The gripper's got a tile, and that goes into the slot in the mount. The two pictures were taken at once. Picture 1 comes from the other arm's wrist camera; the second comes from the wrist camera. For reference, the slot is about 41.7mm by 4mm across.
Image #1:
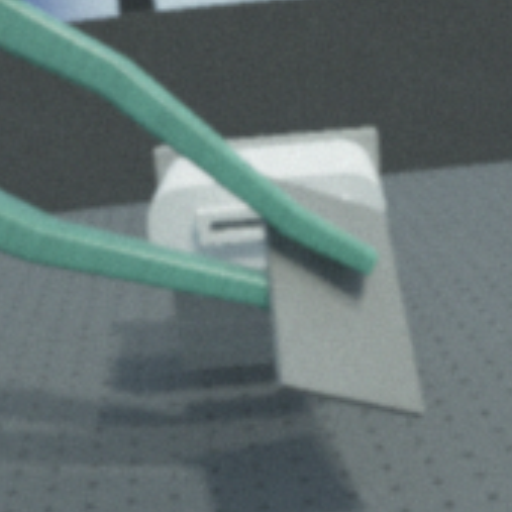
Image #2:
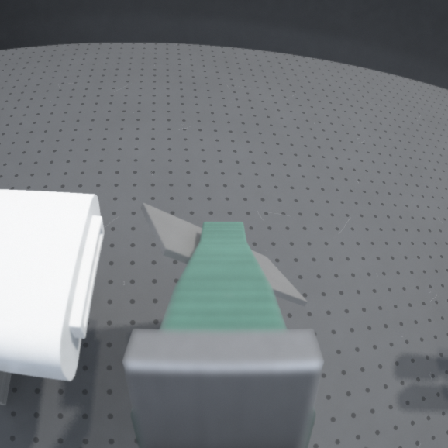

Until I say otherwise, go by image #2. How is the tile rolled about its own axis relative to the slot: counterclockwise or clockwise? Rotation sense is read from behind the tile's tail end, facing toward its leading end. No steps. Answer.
Clockwise

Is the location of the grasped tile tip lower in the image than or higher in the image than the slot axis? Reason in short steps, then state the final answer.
Leading end at (151, 225), slot at (93, 274)
Gap along the axis ≈ 21.3 mm
Pushed straight in, it lands at (96, 221)
Its miss has a component of 53.1 px up in the image
Scale that way ≈ 2.64 px/mm
Offset = 53.1 / 2.64 = 20.1 mm
Final answer: Higher

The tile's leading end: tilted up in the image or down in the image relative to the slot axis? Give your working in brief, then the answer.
Leading end at (151, 225)
50 mm back along its center line: (249, 265)
If it were straight, that would be at (281, 236)
The difference has a component of 30.1 px down in the image
At about 2.4 px/mm, that's 30.1 / 2.4 = 12.5 mm
Its tail end leans asin(12.5 / 50) = 14° that way, so its leading end points up in the image
Final answer: Up

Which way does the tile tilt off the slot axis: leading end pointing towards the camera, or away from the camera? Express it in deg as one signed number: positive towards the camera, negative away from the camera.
27

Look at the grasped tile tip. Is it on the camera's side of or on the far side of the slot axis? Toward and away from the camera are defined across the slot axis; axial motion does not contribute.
Camera's side

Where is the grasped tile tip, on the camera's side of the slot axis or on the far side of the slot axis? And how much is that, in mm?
Camera's side, 2.3 mm
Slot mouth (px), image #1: (274, 222)
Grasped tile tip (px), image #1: (321, 194)
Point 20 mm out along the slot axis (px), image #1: (273, 240)
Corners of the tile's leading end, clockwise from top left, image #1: (261, 172), (383, 209), (378, 215), (257, 178)
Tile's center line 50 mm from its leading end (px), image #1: (342, 329)
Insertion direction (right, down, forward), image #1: [-0.02, -0.31, 0.95]
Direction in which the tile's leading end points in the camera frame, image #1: [-0.10, -0.74, 0.66]
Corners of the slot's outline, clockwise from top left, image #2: (101, 228), (102, 233), (85, 326), (83, 322)
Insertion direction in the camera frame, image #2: [-0.99, -0.08, -0.13]
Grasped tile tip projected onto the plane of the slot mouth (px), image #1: (319, 177)
